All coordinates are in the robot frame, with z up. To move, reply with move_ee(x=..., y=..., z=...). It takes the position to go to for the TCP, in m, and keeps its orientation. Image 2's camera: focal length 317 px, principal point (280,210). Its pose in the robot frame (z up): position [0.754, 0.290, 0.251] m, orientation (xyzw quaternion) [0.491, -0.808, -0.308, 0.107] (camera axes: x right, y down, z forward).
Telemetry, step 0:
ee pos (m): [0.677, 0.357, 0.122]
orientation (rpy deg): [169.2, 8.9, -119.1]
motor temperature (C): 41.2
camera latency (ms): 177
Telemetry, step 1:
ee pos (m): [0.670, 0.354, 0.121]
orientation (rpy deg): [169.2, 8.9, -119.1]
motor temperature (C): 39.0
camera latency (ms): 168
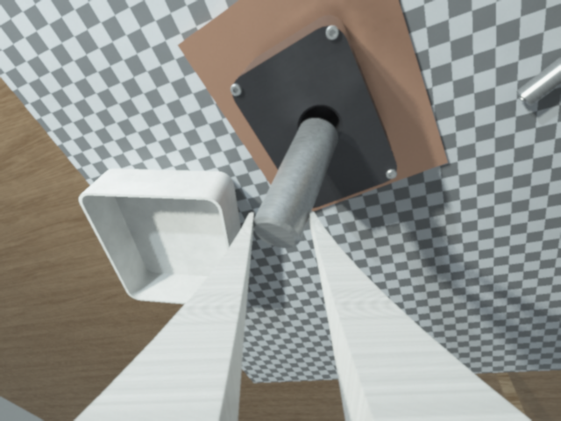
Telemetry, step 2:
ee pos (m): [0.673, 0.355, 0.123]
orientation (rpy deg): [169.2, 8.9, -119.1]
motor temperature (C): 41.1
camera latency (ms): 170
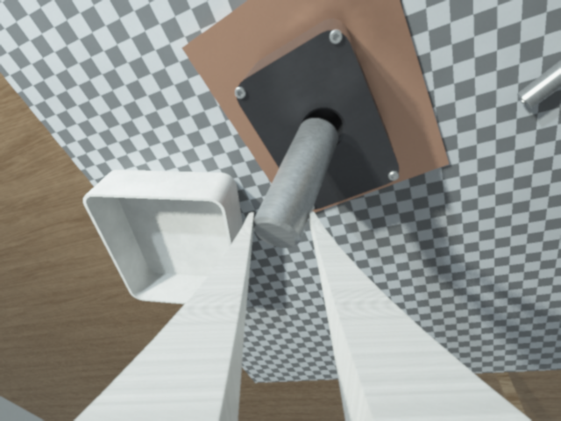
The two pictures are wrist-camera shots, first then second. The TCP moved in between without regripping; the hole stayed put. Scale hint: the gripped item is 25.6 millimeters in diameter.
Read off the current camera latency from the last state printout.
170 ms
